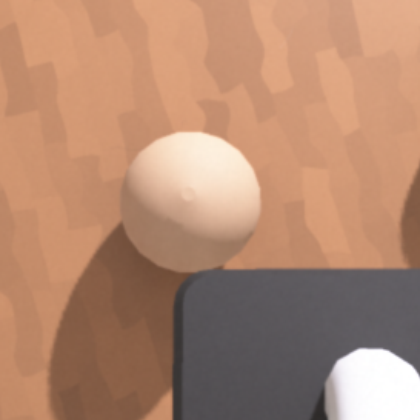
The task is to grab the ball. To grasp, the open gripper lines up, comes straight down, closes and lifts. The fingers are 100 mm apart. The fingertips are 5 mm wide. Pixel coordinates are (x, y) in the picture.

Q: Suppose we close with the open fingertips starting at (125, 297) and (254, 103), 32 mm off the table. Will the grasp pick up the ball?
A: Yes.
